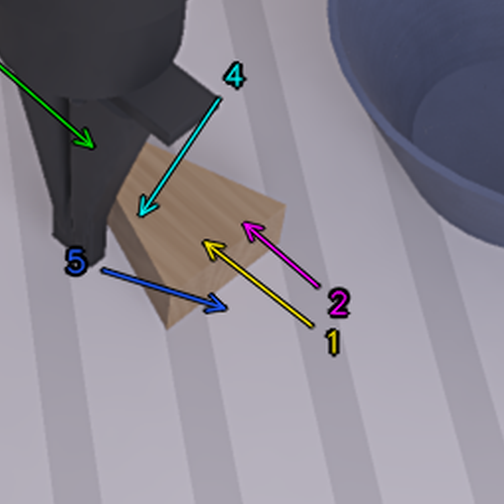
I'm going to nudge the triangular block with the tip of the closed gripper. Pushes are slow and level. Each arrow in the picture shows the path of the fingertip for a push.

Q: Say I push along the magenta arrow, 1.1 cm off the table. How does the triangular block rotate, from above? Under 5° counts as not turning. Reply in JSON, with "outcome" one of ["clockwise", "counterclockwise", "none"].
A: {"outcome": "counterclockwise"}
